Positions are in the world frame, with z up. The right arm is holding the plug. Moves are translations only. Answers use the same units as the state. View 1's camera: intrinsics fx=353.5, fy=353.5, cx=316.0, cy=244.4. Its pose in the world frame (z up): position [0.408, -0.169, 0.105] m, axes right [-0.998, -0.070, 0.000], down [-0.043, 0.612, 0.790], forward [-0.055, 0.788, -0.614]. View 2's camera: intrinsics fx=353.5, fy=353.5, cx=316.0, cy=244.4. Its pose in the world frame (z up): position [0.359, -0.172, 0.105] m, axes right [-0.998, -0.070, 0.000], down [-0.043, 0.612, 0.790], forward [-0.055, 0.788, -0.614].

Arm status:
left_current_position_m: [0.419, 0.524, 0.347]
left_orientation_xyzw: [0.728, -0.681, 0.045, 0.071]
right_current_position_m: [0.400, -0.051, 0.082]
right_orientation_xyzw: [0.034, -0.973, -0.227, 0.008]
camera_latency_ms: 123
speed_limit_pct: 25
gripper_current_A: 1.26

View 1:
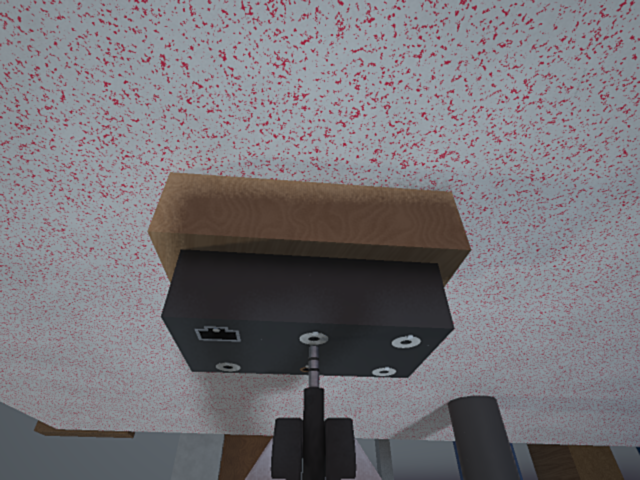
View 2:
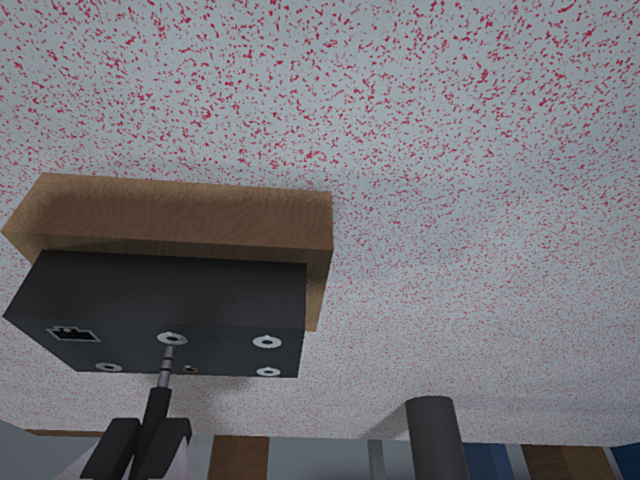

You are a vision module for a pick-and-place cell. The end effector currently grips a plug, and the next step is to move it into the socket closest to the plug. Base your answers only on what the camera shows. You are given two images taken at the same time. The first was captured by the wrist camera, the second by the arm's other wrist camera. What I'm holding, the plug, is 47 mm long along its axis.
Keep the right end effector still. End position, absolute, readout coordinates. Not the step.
[0.400, -0.051, 0.082]
